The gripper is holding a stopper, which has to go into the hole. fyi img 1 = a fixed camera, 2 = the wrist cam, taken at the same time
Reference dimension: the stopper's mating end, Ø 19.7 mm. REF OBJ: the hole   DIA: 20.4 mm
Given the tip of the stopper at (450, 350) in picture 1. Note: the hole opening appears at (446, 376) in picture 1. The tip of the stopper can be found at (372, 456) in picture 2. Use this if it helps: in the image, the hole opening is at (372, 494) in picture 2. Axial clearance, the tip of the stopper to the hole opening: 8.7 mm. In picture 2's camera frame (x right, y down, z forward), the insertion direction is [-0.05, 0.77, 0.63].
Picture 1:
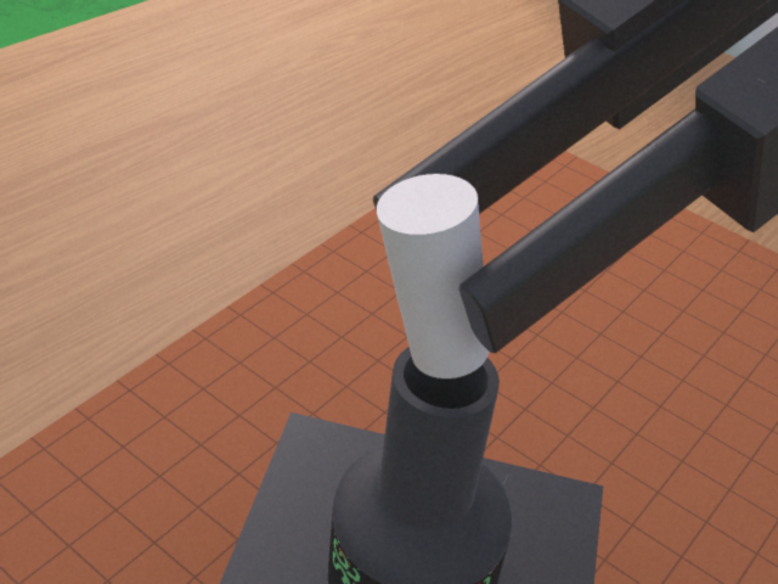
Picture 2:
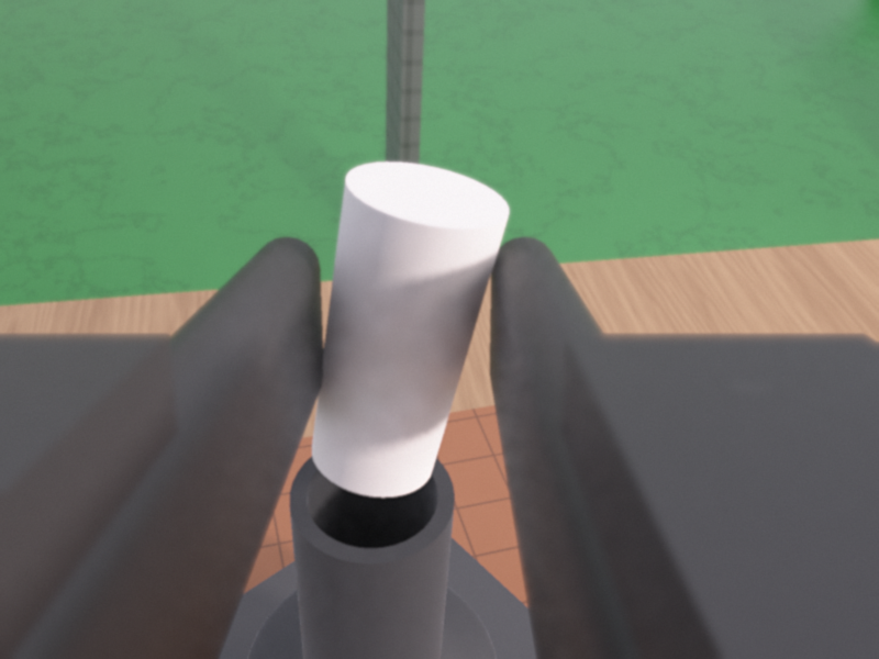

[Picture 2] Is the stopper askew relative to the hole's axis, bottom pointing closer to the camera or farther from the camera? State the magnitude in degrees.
closer, 10°
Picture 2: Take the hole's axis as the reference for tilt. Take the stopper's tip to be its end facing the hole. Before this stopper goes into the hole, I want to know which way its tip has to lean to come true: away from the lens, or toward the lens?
Away from the lens
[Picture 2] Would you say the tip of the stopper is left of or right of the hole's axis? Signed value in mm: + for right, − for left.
0.0
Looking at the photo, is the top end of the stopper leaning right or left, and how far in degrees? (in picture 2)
Right, 10°
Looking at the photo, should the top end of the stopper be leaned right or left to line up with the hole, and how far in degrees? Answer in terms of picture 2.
Left, 10°
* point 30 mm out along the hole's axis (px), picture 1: (462, 281)
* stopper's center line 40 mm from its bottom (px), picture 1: (428, 211)
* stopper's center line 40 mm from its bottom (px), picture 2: (425, 208)
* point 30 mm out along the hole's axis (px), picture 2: (372, 347)
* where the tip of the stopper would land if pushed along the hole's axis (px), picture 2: (372, 494)
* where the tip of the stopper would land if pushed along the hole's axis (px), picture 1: (445, 376)
